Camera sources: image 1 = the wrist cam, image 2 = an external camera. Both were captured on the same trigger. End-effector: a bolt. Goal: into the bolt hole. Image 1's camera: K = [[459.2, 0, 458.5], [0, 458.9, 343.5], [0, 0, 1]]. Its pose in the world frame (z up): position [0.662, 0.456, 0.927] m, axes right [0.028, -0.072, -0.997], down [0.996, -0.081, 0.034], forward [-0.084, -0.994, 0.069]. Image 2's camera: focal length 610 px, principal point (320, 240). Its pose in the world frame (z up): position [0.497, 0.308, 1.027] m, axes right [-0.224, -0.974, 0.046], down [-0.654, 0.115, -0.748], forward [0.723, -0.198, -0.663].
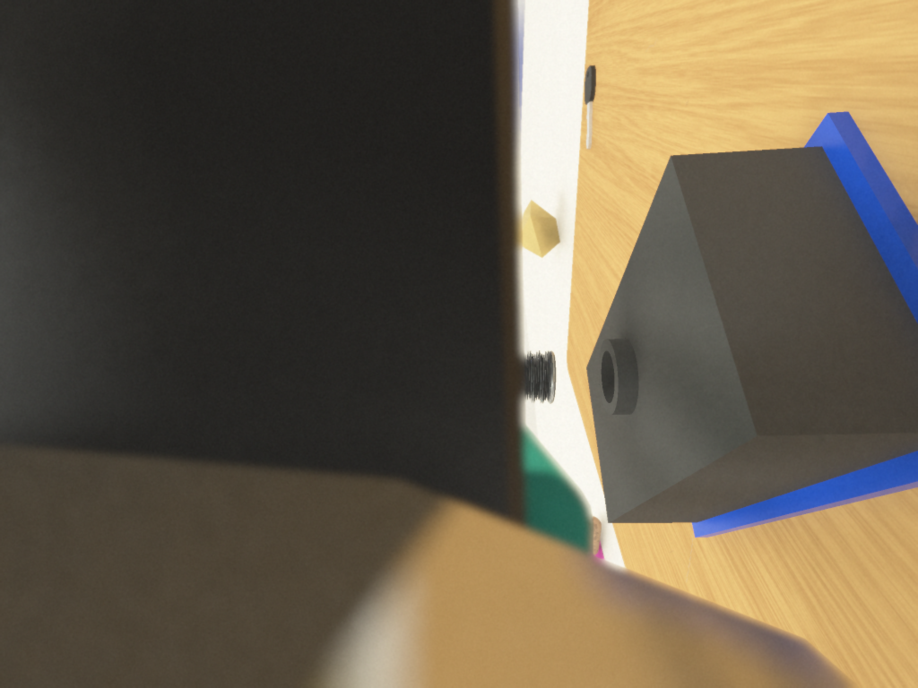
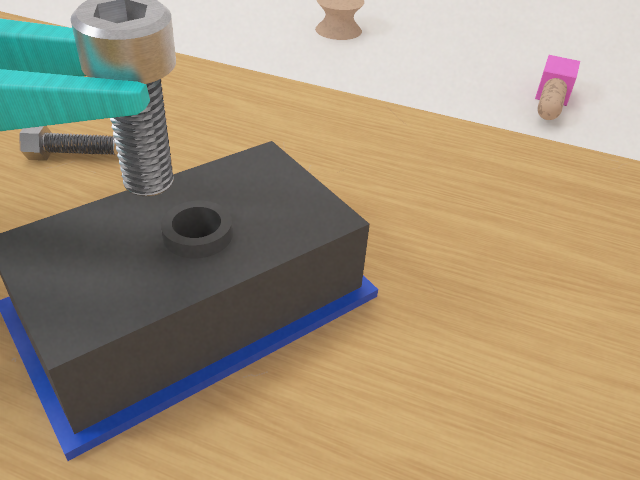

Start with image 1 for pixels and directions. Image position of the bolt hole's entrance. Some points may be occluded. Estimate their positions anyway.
(607, 376)
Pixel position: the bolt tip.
(552, 377)
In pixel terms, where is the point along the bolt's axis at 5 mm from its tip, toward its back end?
(535, 376)
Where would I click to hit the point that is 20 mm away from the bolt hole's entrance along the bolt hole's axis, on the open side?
(543, 378)
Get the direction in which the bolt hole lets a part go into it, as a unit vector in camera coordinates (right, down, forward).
[1.00, -0.03, -0.07]
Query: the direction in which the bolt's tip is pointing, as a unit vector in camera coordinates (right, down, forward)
[1.00, 0.02, -0.08]
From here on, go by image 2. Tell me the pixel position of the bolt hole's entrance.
(196, 222)
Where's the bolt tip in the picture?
(148, 181)
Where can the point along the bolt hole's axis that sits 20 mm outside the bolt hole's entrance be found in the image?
(191, 174)
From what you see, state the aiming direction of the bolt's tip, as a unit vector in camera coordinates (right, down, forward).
[-0.07, 0.71, 0.70]
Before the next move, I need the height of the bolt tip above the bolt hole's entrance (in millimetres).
18.8 mm
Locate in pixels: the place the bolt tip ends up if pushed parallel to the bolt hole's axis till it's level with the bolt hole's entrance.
(156, 226)
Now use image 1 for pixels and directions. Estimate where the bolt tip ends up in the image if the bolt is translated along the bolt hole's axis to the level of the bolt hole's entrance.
(619, 375)
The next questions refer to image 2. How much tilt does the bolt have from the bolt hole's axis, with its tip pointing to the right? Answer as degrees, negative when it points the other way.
0
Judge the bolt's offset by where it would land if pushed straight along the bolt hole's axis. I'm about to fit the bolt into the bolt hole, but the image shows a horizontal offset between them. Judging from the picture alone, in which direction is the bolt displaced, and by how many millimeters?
Left, 13.3 mm.
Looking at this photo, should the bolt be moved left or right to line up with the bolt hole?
It should be moved right.
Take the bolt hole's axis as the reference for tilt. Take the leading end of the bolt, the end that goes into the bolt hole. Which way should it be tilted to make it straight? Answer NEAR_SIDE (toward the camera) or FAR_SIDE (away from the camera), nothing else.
NEAR_SIDE
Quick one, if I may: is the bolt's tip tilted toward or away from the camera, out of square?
Away
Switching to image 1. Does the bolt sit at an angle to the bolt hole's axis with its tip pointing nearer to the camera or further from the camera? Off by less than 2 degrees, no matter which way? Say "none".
none
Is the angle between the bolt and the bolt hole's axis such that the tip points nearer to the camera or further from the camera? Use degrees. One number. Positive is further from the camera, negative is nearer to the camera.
-1
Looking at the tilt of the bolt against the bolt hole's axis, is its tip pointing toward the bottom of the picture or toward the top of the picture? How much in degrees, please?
Down, 3 degrees
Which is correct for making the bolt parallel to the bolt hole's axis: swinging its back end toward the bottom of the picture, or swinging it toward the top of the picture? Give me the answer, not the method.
Down
